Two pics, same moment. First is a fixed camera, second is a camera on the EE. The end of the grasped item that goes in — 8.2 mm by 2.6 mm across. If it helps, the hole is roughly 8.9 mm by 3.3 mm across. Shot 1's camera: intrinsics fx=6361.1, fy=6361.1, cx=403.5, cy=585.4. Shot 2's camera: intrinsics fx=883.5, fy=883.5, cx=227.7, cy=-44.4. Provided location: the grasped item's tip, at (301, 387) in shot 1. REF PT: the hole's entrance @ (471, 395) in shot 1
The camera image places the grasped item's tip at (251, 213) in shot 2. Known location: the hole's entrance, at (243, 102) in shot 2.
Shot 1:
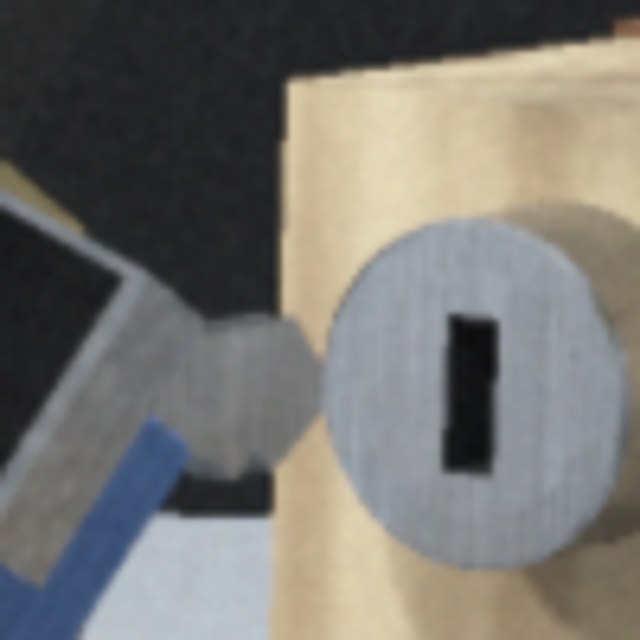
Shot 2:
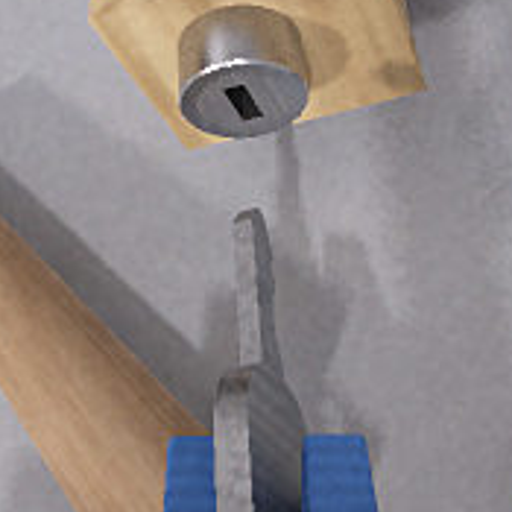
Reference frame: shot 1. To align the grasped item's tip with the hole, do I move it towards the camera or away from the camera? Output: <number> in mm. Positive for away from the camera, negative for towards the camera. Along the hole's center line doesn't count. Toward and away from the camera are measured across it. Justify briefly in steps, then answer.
Shot 1: leading end at (301, 387), hole at (471, 395)
Shot 2: leading end at (251, 213), hole at (243, 102)
Let g be the gap along the axis, d the offset away from shot 1's camera, and s the offset downward in shot 1
s ≈ -2.4 mm
In shot 1 it looks 8.6 mm out along the axis: 0.5 g + 0.86 d + 0.01 s = 8.6
In shot 2 it looks 14.5 mm out along the axis: 0.81 g + 0.33 d + 0.48 s = 14.5
Solving: g = 20.0 mm, d = -1.6 mm
Answer: 1.6
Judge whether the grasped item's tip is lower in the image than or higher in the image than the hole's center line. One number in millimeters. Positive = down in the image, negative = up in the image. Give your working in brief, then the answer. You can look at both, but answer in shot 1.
Leading end at (301, 387), hole at (471, 395)
Gap along the axis ≈ 19.8 mm
Pushed straight in, it lands at (486, 348)
Its miss has a component of 43.1 px up in the image
Scale that way ≈ 18.11 px/mm
Offset = 43.1 / 18.11 = 2.4 mm
Answer: -2.4
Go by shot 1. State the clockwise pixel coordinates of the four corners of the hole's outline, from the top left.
(448, 313), (500, 319), (494, 478), (441, 471)
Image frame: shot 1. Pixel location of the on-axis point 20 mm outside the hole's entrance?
(284, 437)
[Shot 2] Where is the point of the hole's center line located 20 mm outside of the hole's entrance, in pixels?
(252, 225)
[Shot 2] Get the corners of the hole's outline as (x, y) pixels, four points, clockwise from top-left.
(222, 89), (243, 83), (263, 115), (243, 121)
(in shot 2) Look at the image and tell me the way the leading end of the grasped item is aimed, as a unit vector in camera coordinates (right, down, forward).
[-0.05, -0.71, 0.71]
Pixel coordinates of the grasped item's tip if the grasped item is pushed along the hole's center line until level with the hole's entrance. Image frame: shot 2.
(242, 91)
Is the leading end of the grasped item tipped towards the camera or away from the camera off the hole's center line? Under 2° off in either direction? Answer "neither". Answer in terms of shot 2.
neither
